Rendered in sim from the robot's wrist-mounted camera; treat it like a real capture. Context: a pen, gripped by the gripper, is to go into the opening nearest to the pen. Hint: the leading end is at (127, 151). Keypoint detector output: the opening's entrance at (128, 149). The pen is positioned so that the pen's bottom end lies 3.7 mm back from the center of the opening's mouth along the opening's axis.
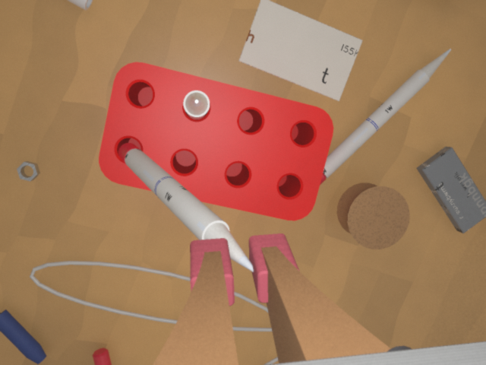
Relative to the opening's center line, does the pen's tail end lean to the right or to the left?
Right
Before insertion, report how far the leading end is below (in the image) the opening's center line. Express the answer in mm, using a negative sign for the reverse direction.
0.7
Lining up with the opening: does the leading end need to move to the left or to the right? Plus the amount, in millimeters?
Left, 0.1 mm
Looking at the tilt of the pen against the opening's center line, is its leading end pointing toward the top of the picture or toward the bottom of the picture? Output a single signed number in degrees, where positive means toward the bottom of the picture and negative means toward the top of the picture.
-12
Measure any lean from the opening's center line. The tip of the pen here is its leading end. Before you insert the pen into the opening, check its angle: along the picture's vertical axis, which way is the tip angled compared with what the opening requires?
Up
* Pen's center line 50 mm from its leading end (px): (165, 187)
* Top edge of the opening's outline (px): (128, 137)
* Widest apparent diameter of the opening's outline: 24 px
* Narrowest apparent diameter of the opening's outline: 23 px
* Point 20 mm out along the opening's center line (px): (121, 153)
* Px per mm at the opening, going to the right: 2.1
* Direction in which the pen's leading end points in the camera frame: [-0.50, -0.32, 0.81]
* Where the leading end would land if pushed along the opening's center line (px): (128, 151)
